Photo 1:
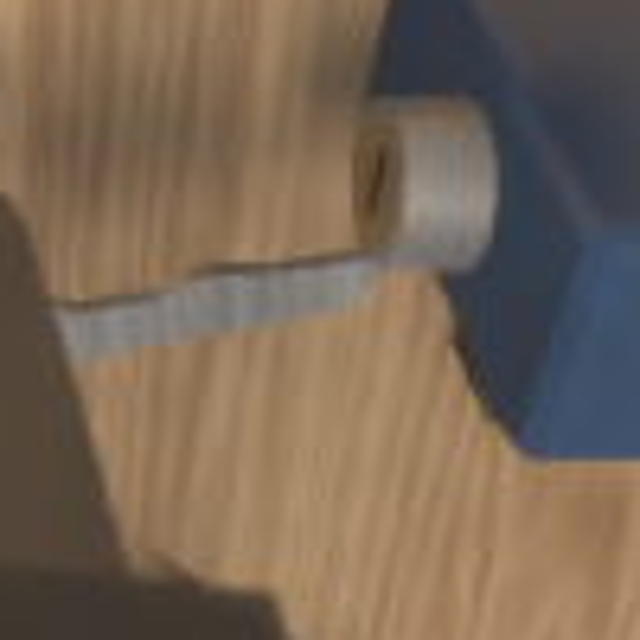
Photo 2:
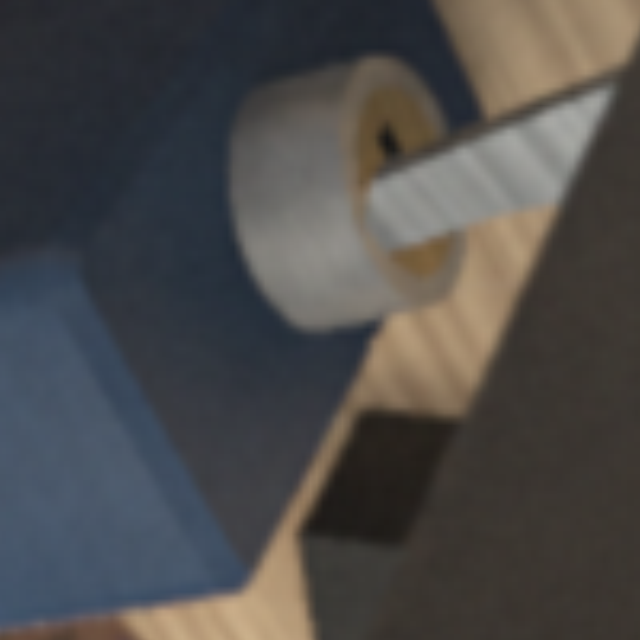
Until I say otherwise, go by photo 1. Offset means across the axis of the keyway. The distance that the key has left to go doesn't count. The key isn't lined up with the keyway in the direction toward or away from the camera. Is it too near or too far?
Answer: Too near
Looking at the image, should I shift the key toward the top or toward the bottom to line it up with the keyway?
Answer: Shift it toward the top of the image.
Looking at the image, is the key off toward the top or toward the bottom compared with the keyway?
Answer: It's off toward the bottom of the image.
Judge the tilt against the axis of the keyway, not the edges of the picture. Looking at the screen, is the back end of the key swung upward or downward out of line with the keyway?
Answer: downward
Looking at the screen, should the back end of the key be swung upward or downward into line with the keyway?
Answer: upward
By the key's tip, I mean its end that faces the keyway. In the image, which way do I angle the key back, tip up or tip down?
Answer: Tip down
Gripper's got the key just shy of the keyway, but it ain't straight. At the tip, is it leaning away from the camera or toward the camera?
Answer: Toward
